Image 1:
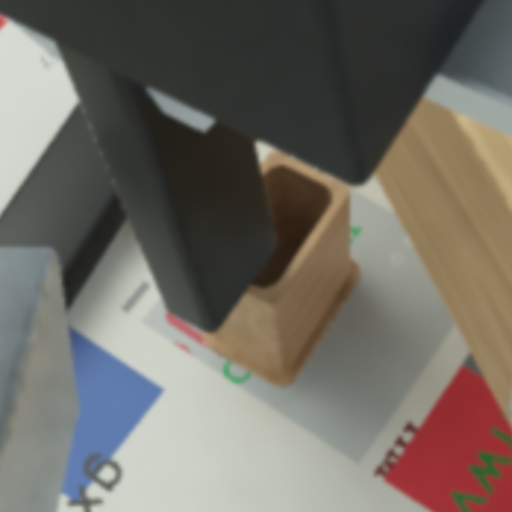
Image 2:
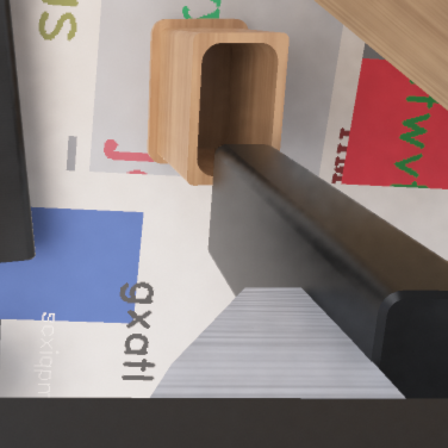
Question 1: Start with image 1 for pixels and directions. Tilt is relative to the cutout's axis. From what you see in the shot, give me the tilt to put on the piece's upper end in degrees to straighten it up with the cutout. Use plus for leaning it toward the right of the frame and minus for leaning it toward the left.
3°
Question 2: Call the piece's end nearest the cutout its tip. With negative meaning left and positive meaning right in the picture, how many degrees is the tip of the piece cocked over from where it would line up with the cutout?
3°
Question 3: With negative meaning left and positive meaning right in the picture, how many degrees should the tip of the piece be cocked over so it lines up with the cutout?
-3°
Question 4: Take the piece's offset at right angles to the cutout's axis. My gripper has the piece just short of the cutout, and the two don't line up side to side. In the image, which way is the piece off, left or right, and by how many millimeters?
Left, 11.0 mm
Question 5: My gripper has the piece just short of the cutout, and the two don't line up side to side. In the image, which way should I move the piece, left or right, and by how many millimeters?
Right, 11.0 mm
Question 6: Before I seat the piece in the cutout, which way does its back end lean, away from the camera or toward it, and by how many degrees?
Away from the camera, by 3 degrees.
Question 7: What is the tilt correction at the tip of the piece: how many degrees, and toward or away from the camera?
3° away from the camera
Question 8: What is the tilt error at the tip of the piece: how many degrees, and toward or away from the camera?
3° toward the camera
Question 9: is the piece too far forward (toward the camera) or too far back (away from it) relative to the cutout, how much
too far forward, 12.6 mm
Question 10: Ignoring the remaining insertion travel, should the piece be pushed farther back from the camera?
Yes.
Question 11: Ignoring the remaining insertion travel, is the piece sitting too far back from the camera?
No.
